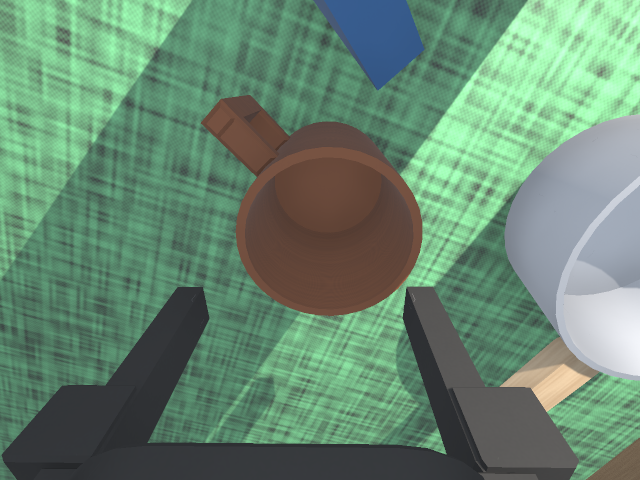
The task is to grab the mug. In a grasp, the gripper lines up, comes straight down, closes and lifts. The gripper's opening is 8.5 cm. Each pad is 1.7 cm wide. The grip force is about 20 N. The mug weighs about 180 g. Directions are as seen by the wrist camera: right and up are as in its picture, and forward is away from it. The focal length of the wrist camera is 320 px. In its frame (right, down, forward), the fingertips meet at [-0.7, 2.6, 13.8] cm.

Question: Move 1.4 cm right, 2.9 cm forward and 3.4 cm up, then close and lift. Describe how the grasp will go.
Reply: It's held firmly, and lifts cleanly.
